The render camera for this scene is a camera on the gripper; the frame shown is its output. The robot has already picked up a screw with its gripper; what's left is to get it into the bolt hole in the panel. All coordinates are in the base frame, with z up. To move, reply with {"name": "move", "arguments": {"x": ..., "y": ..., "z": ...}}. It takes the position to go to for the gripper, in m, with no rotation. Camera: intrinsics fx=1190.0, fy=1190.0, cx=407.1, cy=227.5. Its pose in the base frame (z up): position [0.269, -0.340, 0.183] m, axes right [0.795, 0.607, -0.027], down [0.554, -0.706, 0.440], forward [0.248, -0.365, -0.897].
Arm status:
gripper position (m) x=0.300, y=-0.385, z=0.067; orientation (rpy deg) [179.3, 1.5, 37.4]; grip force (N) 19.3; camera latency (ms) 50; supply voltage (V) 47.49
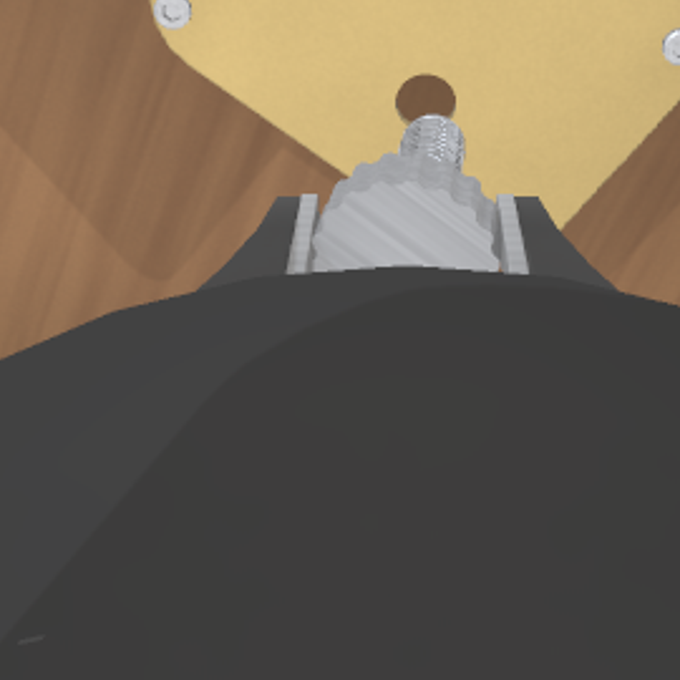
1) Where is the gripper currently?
x=0.300, y=-0.385, z=0.067

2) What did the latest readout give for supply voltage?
47.49 V

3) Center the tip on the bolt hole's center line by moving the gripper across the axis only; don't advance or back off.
{"name": "move", "arguments": {"x": 0.300, "y": -0.387, "z": 0.067}}

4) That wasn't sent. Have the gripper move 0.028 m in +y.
{"name": "move", "arguments": {"x": 0.300, "y": -0.357, "z": 0.067}}
